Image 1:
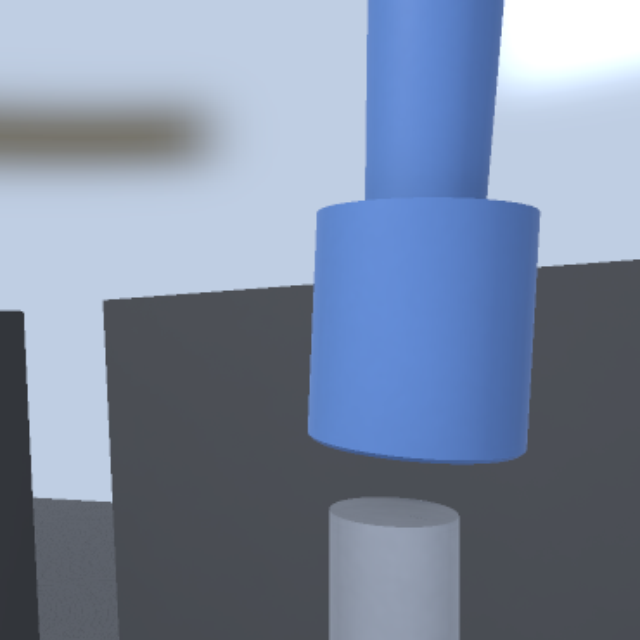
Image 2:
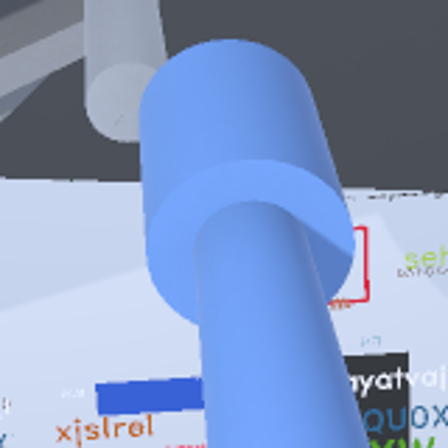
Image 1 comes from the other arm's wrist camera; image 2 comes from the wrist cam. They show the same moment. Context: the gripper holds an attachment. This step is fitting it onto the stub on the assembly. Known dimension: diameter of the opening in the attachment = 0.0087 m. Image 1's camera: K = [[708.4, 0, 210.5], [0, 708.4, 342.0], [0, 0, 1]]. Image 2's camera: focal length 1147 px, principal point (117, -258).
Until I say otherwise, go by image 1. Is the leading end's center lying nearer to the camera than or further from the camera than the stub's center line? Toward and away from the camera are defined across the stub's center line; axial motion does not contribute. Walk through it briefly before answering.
Image 1: leading end at (412, 441), stub at (392, 510)
Image 2: leading end at (226, 116), stub at (129, 102)
Let g be the gap along the axis, d the offset away from image 1's camera, and s the offset to the right in image 1
s ≈ 1.4 mm
In image 1 it looks 5.1 mm out along the axis: 0.97 g + 0.23 d = 5.1
In image 2 it looks 8.4 mm across the axis (right is positive): 0.99 d + 0.13 s = 8.4
Solving: g = 3.3 mm, d = 8.3 mm
=> further
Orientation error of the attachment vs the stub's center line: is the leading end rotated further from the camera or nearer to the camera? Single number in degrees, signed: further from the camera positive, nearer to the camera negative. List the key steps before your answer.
If it were straight, the attachment would be seen about 82° from end-on
It's seen about 80° from end-on
Its tail end leans 82 - 80 = 2° nearer to the camera, so its leading end points further from the camera
=> 2
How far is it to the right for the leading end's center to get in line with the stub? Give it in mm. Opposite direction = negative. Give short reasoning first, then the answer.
Leading end at (412, 441), stub at (392, 510)
Gap along the axis ≈ 3.3 mm
Pushed straight on, it lands at (412, 485)
Its miss has a component of 20.1 px to the right
Scale that way ≈ 14.9 px/mm
Offset = 20.1 / 14.9 = 1.3 mm
=> -1.3
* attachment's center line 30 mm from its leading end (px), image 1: (432, 34)
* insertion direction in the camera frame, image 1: [0.01, 1.00, 0.00]
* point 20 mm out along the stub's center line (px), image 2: (142, 243)
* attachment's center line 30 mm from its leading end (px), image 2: (277, 392)
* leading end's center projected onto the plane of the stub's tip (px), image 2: (221, 96)
